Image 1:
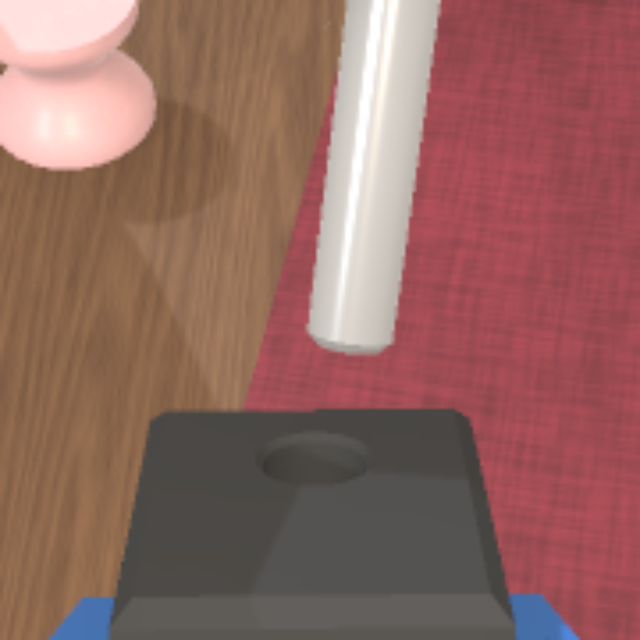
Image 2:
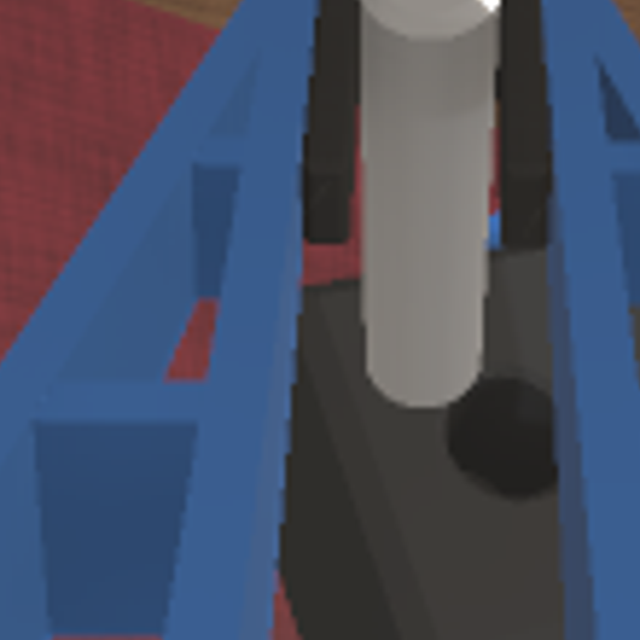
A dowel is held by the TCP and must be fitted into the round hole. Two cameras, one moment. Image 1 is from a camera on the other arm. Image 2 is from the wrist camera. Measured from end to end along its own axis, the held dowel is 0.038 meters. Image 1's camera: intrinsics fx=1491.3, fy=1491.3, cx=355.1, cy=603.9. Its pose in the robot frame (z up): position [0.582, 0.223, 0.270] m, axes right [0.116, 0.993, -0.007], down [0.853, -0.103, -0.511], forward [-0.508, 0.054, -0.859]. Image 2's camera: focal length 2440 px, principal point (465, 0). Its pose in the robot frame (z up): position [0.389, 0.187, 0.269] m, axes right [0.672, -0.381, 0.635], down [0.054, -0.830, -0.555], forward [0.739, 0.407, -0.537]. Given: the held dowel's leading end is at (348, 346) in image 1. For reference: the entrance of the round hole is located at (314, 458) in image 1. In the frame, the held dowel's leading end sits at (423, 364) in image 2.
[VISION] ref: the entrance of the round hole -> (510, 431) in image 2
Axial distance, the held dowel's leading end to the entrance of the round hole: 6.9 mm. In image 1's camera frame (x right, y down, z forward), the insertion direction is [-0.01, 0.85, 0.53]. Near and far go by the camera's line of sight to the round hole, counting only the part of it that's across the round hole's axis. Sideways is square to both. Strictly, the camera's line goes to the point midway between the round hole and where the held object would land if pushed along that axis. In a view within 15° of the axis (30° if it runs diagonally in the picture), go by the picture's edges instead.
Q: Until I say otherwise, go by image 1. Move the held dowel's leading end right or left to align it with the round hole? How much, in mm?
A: Left, 3 mm
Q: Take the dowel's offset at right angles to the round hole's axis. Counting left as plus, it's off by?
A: -3 mm
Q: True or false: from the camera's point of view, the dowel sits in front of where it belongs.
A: False
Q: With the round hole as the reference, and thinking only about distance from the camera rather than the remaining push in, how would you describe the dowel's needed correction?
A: Closer to the camera
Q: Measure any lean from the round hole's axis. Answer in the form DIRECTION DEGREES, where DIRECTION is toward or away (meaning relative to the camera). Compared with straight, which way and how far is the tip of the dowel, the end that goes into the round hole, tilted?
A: toward 11
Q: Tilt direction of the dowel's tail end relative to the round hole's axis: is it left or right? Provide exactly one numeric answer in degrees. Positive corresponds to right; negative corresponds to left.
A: 7
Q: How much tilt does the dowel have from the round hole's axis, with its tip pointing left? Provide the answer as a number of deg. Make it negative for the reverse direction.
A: 7
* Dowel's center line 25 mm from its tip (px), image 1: (390, 28)
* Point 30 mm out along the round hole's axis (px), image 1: (311, 80)
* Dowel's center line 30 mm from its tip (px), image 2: (428, 67)
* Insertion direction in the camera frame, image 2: [-0.24, 0.57, 0.78]
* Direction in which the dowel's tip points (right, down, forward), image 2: [-0.02, 0.64, 0.77]
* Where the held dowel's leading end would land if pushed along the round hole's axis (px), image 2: (399, 413)
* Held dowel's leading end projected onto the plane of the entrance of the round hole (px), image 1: (348, 422)
